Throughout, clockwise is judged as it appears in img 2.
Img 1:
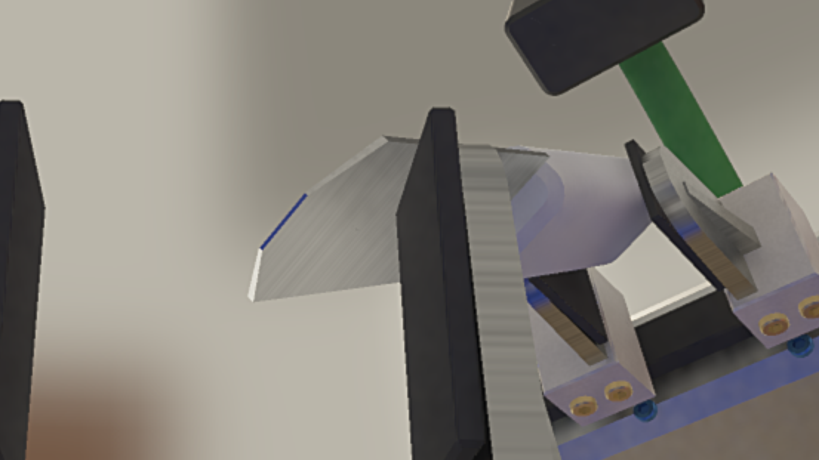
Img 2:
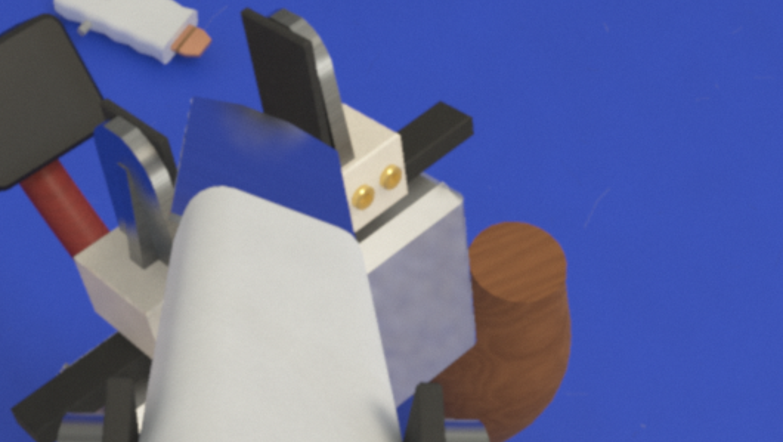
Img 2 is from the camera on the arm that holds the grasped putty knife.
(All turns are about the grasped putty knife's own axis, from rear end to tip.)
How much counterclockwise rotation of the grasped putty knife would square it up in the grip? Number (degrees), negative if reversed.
20

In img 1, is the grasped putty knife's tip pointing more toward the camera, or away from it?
toward
